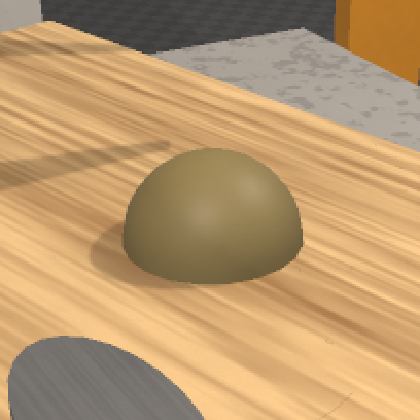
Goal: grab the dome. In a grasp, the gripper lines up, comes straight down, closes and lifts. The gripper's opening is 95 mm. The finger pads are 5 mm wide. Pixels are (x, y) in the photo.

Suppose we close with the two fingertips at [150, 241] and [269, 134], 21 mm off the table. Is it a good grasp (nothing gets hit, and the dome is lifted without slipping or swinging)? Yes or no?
No
